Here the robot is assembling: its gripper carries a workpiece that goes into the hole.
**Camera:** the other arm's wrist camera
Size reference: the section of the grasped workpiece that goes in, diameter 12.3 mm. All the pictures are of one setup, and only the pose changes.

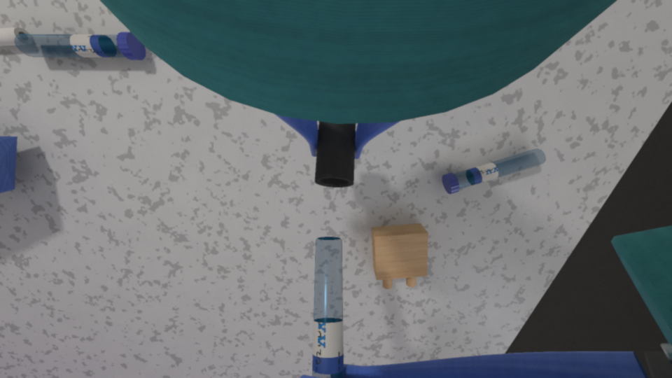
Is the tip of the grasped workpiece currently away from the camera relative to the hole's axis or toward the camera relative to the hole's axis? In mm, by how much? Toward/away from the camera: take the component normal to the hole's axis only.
away, 3 mm

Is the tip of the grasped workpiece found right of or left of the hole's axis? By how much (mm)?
left, 1 mm
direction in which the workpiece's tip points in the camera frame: [0.00, -0.94, 0.34]
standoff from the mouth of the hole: 26 mm

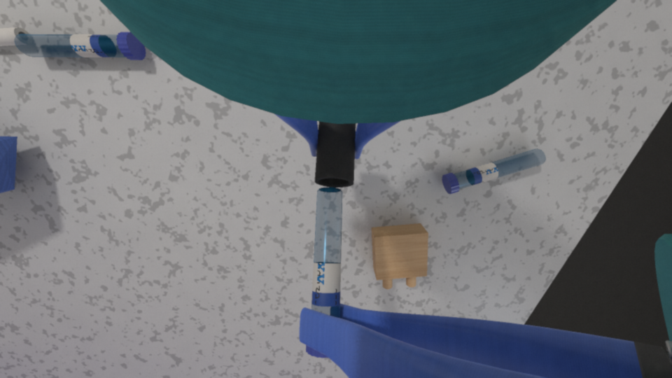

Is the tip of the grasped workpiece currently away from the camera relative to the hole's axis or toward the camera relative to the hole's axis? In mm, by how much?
away, 2 mm

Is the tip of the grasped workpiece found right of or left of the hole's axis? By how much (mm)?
left, 2 mm
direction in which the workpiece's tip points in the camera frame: [0.03, -0.97, 0.24]
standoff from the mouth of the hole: 3 mm

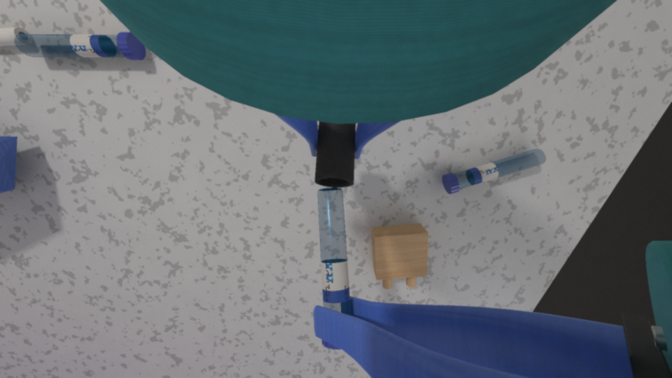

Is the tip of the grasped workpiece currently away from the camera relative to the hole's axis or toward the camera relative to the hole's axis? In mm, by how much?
away, 3 mm

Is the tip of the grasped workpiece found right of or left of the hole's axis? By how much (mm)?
left, 2 mm
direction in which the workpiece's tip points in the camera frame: [-0.06, -0.99, 0.13]
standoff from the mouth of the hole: 3 mm

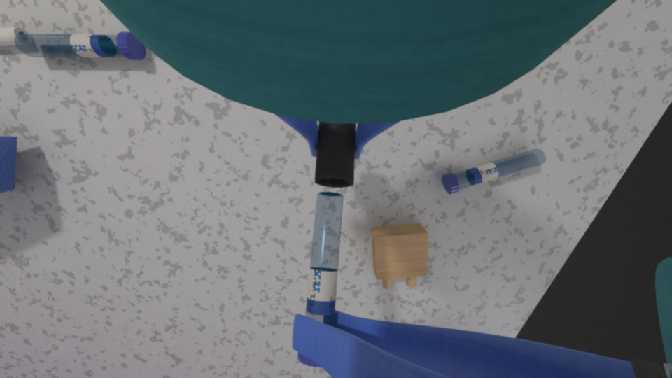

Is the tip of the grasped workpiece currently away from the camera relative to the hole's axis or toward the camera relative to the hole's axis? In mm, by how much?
toward, 1 mm

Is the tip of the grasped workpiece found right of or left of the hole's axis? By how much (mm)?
left, 1 mm
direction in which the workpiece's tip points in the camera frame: [0.08, -0.98, 0.20]
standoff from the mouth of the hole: 6 mm

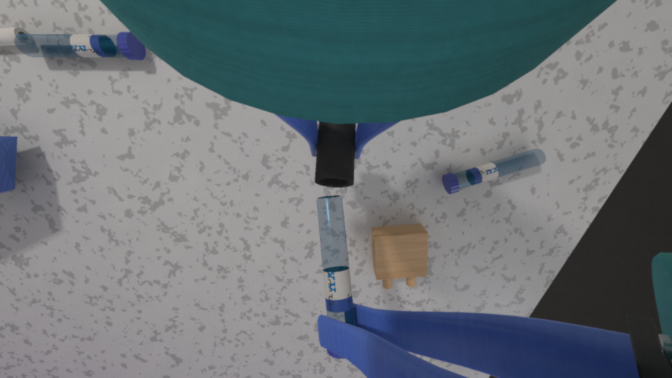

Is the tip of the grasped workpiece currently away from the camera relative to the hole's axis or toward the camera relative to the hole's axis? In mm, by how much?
away, 2 mm

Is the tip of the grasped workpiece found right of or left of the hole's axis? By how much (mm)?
left, 2 mm
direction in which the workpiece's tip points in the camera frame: [-0.10, -0.99, 0.12]
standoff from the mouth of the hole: 7 mm

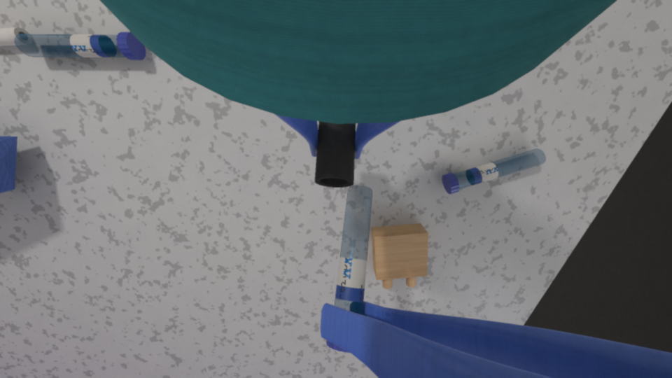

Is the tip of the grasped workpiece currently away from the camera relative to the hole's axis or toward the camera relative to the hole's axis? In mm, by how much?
away, 6 mm

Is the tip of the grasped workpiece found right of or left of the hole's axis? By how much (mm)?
right, 13 mm
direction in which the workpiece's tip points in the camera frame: [0.13, -0.95, 0.30]
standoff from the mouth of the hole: 1 mm
